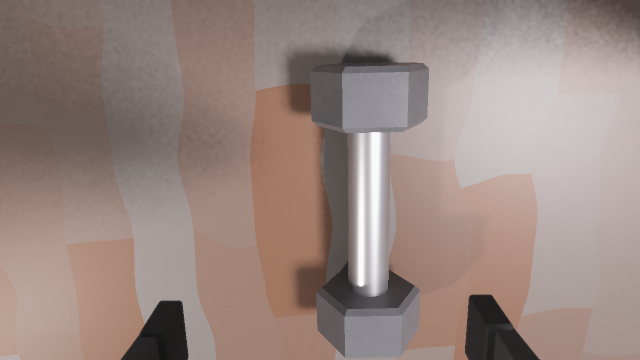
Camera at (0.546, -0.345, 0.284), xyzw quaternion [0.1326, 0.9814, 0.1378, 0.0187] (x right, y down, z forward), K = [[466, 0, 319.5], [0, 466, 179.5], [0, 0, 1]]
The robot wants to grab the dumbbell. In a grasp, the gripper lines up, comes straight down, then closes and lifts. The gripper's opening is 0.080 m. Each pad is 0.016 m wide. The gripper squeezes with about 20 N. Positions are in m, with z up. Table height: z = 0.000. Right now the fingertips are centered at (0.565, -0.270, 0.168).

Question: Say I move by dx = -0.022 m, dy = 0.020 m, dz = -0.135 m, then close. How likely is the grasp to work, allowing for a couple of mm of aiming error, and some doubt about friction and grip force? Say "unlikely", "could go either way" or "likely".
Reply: could go either way

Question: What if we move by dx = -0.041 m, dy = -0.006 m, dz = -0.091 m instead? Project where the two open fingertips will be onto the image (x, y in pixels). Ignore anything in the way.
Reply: (319, 184) and (491, 180)

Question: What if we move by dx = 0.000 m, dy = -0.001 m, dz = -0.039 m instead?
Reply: (215, 266) and (433, 262)

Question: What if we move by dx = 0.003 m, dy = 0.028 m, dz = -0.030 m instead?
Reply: (227, 346) and (447, 342)

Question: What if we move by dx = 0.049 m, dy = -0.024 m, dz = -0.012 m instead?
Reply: (17, 278) and (279, 273)

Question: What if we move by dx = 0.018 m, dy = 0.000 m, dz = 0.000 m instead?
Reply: (128, 343) and (405, 338)
